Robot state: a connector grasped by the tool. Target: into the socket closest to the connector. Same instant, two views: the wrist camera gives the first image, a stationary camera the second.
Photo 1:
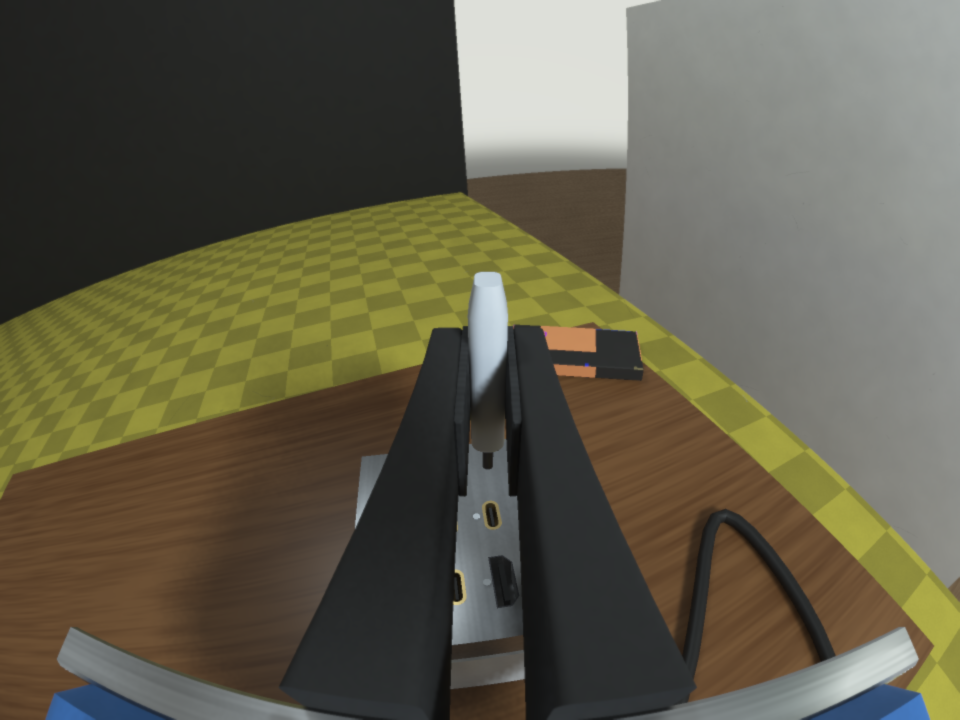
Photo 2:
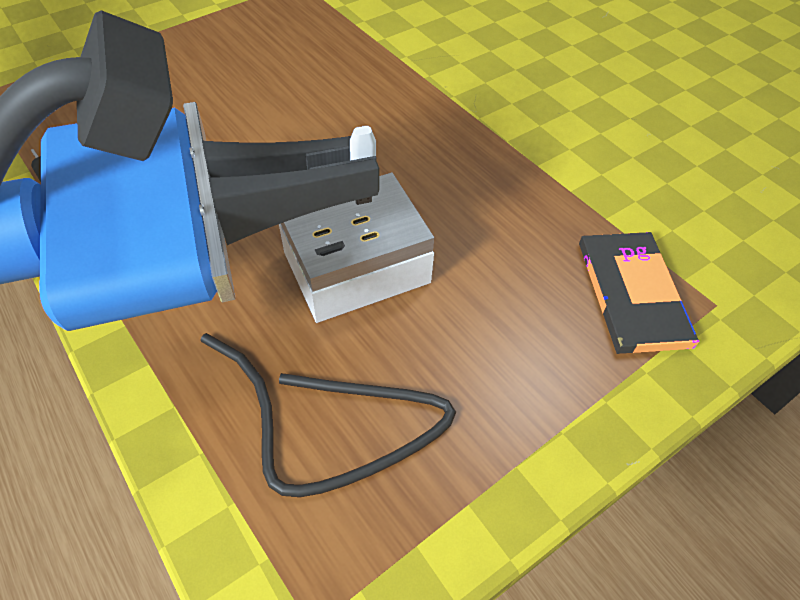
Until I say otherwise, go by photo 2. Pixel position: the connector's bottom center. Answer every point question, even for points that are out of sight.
[363, 202]
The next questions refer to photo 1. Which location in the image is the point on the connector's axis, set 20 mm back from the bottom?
[487, 391]
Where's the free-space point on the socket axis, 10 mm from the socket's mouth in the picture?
[489, 492]
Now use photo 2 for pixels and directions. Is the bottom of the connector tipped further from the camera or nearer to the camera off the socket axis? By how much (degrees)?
3 deg further
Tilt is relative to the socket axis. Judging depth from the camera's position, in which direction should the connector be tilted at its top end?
Away from the camera's position
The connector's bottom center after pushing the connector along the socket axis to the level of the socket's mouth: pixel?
[365, 238]
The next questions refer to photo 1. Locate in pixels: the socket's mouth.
[491, 514]
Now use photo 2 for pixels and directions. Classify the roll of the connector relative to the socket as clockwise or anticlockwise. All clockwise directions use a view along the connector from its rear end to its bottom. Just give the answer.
Clockwise
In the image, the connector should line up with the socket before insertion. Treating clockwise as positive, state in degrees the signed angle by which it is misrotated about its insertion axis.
+8°
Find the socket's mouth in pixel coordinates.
[369, 236]
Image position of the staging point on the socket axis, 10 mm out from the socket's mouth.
[369, 223]
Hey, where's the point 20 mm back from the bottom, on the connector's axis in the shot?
[363, 172]
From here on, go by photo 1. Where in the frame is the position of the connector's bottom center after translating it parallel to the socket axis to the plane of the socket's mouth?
[493, 522]
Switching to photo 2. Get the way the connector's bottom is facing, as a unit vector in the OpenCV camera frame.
[-0.03, 0.54, 0.84]
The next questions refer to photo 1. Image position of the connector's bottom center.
[487, 457]
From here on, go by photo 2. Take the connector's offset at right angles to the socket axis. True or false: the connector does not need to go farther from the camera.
False
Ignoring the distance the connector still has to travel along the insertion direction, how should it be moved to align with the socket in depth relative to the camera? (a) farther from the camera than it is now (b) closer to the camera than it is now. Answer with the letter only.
a
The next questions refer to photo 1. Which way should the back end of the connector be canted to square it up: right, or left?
It should be canted left.
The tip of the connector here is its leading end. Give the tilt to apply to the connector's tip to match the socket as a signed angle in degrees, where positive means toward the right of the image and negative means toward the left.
+3°
